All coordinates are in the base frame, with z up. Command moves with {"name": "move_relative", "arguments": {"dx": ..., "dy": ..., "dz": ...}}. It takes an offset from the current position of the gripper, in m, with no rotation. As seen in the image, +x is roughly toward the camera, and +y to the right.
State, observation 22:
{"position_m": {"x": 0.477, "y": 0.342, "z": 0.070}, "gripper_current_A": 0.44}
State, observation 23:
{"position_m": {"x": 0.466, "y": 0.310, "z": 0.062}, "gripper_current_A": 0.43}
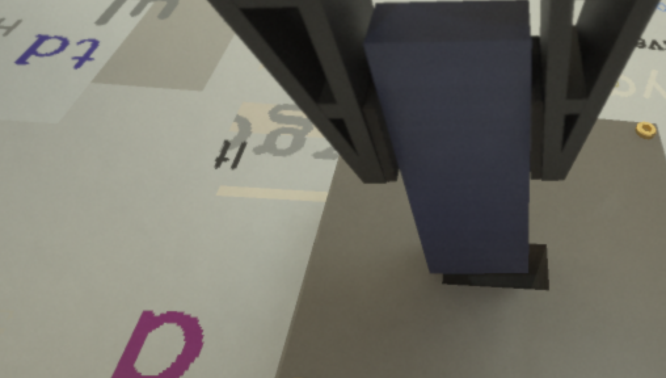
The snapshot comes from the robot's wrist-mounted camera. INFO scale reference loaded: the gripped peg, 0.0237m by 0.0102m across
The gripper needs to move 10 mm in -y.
{"name": "move_relative", "arguments": {"dx": 0.000, "dy": -0.010, "dz": 0.000}}
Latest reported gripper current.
0.43 A
